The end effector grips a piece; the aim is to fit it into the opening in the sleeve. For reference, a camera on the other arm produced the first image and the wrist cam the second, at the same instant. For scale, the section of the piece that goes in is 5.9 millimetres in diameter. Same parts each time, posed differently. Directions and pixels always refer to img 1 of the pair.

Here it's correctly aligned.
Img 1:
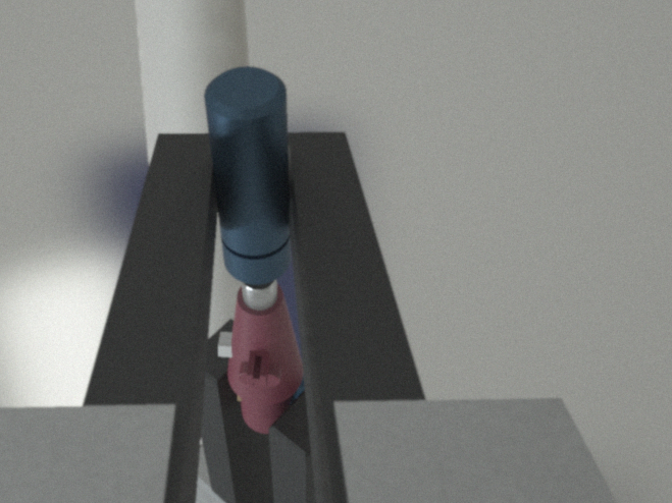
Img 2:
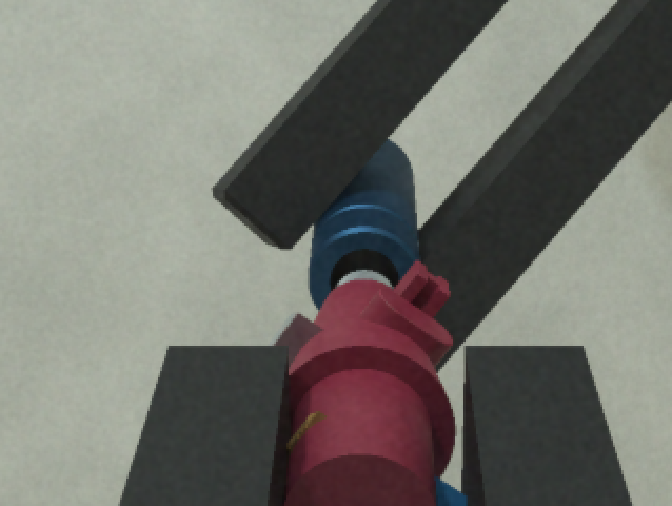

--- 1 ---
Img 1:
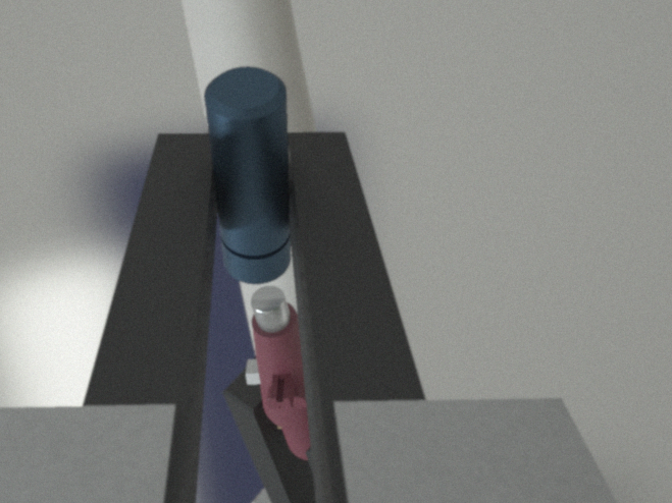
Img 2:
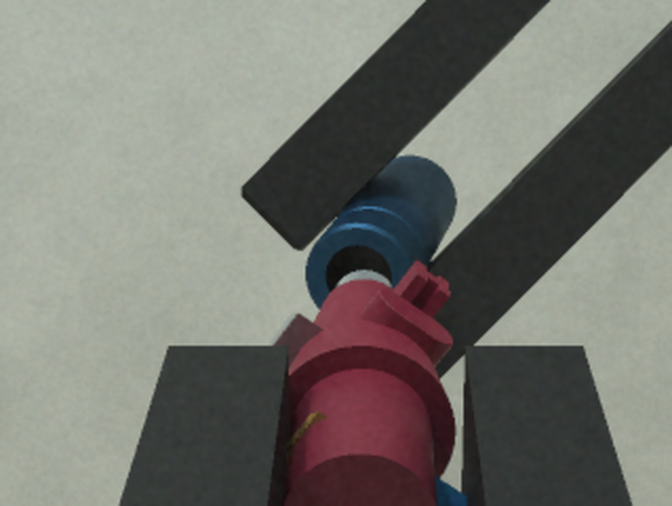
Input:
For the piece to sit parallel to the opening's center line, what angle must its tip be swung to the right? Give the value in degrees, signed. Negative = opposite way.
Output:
10
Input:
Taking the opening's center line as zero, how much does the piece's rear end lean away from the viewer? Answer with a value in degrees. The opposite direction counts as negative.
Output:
-4
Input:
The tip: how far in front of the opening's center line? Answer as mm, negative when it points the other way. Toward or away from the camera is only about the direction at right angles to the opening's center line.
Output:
1.8
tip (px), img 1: (267,298)
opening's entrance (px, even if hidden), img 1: (257,258)

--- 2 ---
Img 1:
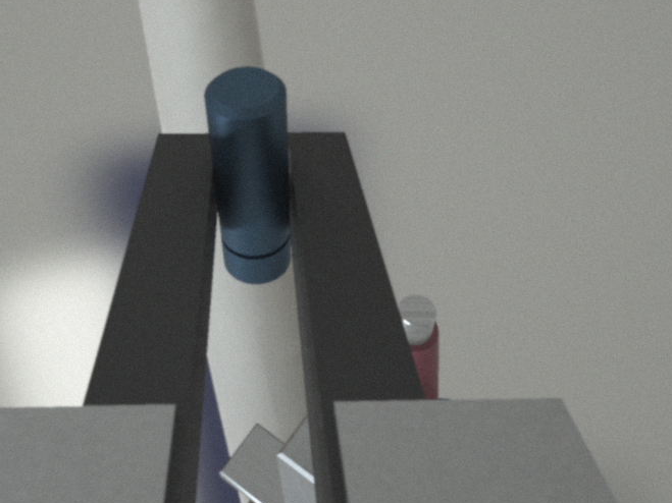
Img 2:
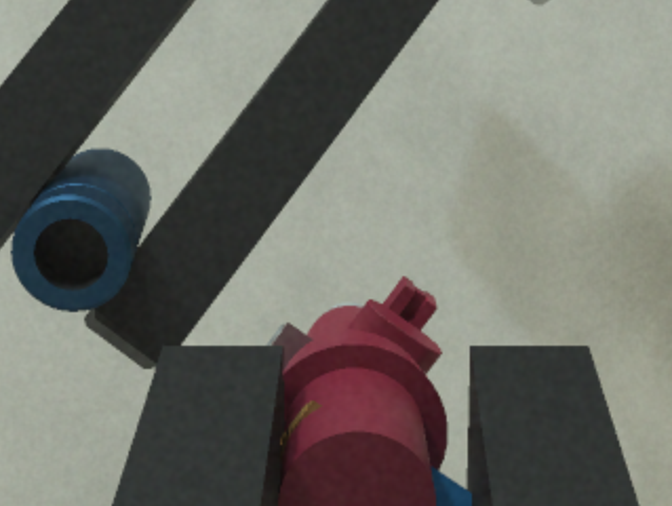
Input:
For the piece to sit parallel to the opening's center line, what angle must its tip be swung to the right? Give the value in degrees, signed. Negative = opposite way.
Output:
-1
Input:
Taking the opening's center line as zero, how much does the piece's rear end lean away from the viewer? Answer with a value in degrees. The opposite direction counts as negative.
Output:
3
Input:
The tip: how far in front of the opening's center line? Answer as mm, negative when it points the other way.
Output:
7.4
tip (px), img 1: (417,310)
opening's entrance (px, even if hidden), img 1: (257,258)

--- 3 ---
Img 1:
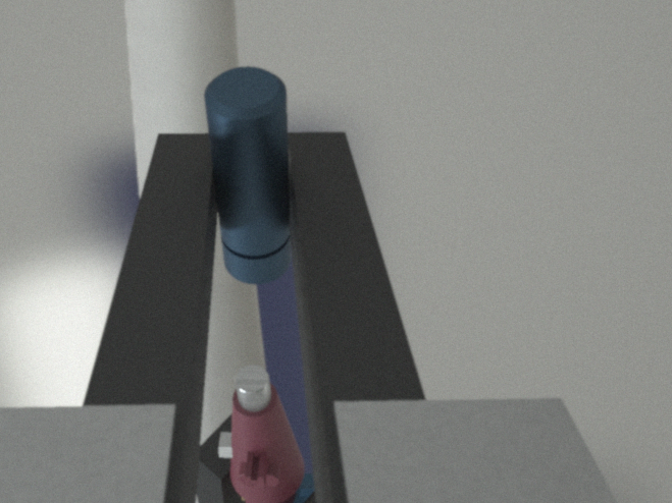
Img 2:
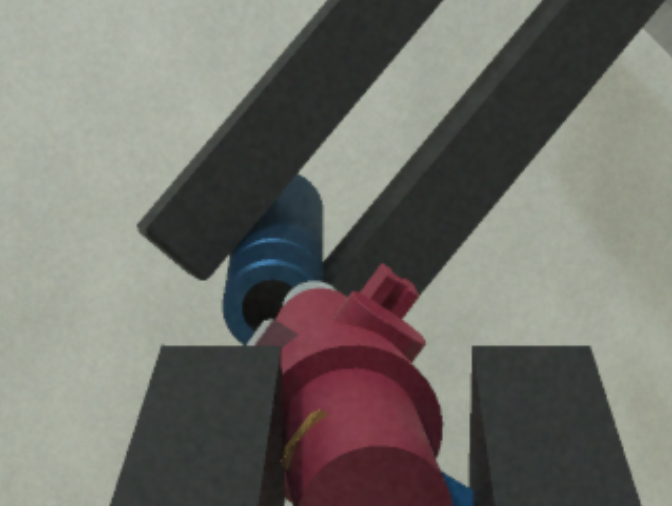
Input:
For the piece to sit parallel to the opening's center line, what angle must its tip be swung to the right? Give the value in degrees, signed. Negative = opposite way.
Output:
3
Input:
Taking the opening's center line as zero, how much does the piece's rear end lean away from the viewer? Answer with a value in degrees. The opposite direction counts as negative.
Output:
-6
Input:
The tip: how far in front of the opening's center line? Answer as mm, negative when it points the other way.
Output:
8.9
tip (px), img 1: (251,378)
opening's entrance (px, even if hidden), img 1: (257,258)

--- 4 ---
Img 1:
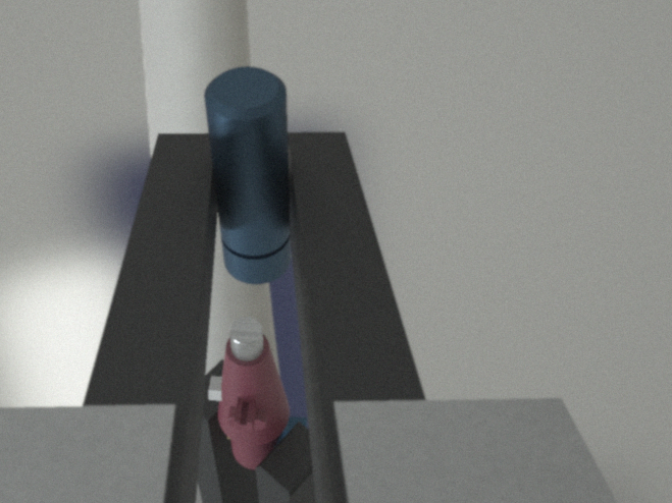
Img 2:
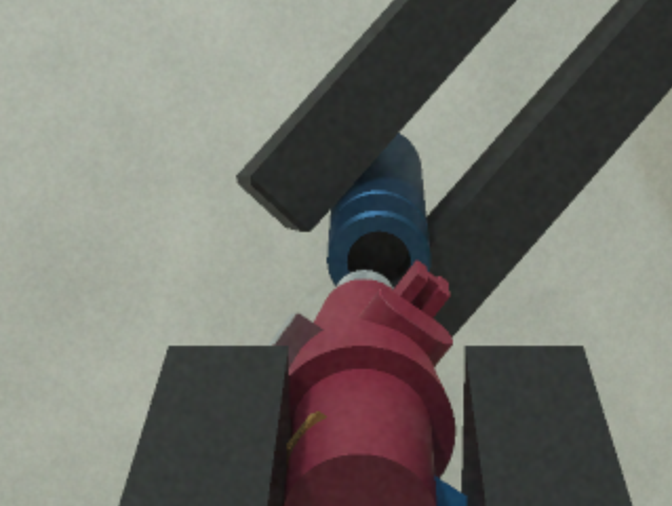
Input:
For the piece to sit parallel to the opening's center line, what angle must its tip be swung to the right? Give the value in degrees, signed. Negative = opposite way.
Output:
0
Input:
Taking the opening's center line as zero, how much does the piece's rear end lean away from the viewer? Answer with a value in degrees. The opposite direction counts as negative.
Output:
0
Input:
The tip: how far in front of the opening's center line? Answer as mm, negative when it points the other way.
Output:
0.8
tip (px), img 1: (245,329)
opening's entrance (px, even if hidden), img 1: (257,258)
